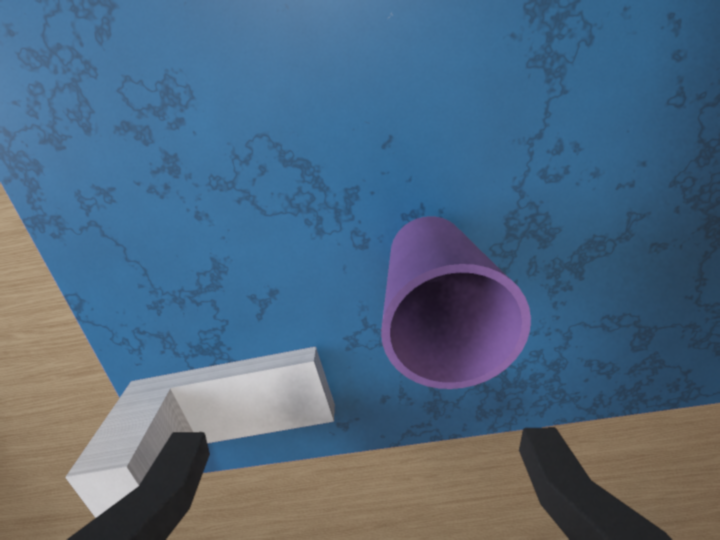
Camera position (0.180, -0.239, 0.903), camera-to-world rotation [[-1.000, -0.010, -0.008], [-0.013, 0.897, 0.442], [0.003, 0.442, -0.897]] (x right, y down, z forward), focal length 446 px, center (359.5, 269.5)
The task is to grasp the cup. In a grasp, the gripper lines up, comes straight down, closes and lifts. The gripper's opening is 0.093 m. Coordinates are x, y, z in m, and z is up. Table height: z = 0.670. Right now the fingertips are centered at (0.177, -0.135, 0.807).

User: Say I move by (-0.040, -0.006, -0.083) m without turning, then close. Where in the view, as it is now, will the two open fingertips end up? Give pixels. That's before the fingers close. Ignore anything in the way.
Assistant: (347, 291) and (550, 288)

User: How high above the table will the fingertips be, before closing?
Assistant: 0.053 m

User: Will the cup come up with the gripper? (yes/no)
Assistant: yes
